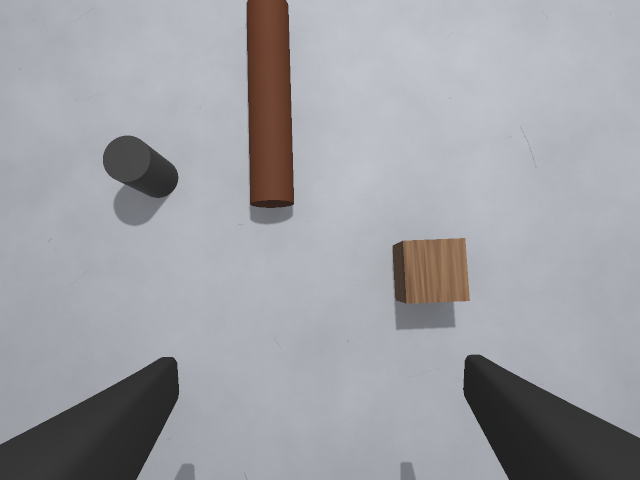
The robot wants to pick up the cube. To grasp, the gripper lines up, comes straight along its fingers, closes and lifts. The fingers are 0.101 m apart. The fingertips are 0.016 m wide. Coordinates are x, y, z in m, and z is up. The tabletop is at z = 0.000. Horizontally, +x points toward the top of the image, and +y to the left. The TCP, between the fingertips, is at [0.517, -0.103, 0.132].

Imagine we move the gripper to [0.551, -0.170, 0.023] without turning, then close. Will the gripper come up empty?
No.

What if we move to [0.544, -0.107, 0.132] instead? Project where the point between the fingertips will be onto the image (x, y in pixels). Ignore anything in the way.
[332, 301]

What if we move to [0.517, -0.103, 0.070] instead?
[320, 347]

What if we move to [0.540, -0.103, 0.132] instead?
[321, 311]

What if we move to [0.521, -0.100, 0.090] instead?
[315, 346]

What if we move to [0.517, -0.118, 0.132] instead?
[365, 376]

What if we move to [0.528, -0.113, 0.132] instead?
[350, 344]

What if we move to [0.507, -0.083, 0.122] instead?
[267, 399]
